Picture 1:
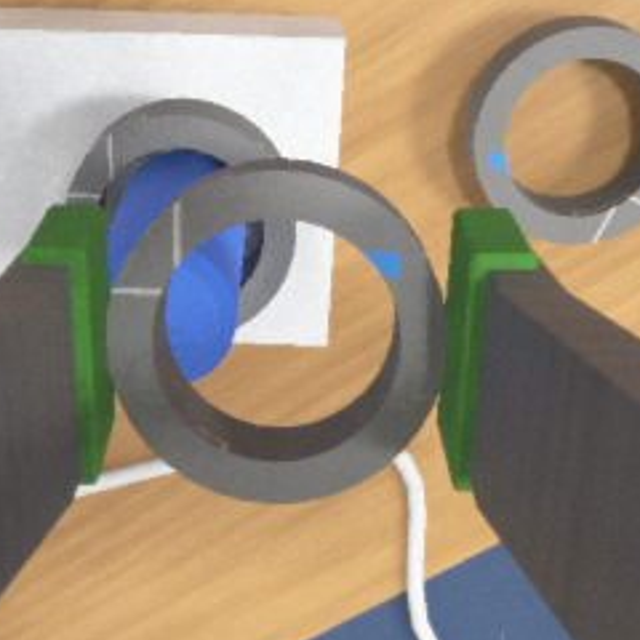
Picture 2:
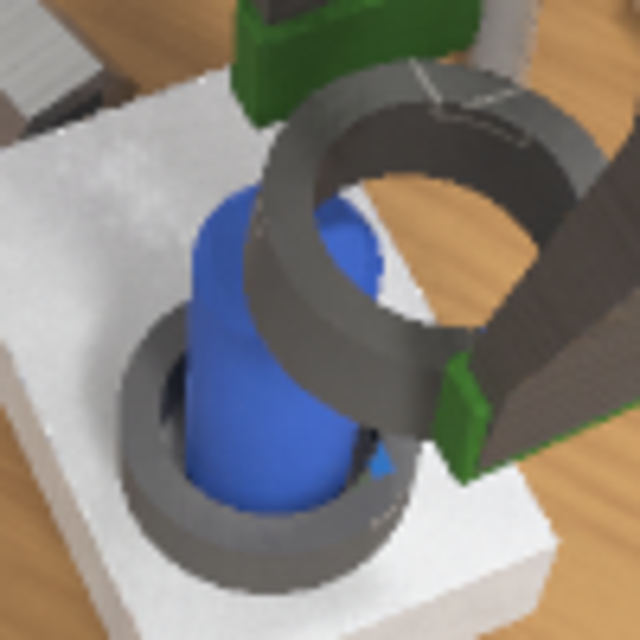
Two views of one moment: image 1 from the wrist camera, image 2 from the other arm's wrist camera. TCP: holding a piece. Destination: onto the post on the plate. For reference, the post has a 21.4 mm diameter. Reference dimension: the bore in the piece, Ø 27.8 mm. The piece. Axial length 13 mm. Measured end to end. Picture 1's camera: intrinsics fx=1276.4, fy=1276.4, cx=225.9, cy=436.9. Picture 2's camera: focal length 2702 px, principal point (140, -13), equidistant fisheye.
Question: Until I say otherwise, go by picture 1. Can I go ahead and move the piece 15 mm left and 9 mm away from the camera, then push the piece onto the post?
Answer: No. Tilt the piece's tail end 2.8 deg right and 7.8 deg away from the camera, pivoting on its leading end. Then make that move, and slide it straight on.
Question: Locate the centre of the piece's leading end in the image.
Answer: (279, 317)
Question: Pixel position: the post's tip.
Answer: (157, 322)
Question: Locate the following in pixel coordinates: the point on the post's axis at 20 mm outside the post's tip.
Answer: (142, 382)
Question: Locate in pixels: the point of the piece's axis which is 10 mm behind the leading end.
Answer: (276, 337)
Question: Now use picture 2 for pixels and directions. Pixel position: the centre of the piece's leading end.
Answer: (422, 284)
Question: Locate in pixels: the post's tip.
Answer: (288, 253)
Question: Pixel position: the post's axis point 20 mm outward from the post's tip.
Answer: (298, 159)
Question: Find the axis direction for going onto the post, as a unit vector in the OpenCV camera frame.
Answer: [0.00, 0.57, 0.82]
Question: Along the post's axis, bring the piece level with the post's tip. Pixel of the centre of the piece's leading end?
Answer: (409, 349)
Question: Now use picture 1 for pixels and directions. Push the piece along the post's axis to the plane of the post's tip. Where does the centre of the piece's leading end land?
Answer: (279, 277)
